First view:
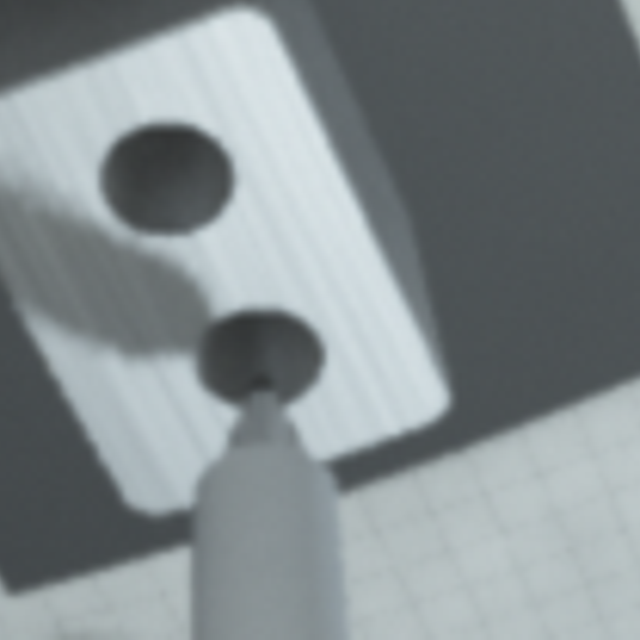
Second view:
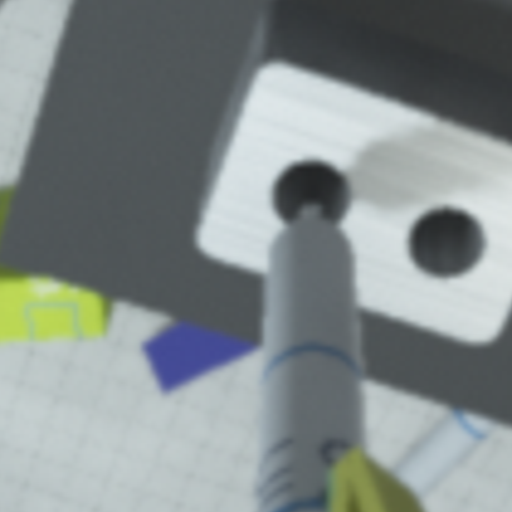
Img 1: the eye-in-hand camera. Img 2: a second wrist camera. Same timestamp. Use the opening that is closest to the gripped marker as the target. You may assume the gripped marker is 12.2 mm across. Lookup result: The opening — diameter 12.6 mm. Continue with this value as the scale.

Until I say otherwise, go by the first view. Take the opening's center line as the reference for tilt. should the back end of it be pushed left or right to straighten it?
right
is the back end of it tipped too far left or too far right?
left
